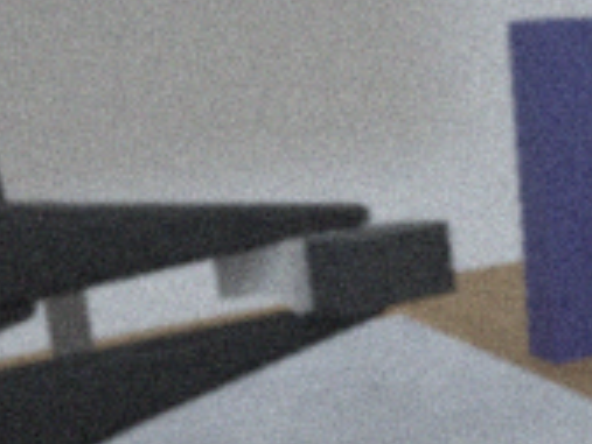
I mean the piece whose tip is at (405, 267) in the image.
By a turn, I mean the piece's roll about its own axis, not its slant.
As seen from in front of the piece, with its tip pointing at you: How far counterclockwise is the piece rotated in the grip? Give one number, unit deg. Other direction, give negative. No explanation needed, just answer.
-7
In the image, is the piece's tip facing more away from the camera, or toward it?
Toward
